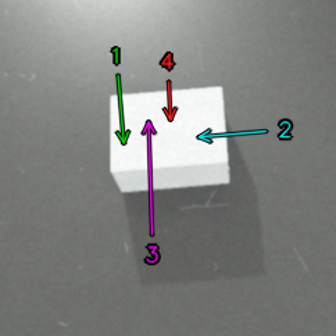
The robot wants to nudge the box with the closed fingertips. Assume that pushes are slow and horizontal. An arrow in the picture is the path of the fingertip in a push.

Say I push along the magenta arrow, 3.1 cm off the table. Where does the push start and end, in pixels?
From (152, 234) to (148, 122)

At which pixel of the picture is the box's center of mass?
(171, 140)

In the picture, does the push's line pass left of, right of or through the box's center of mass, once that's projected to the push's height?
Left of it

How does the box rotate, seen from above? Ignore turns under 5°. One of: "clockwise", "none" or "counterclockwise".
clockwise
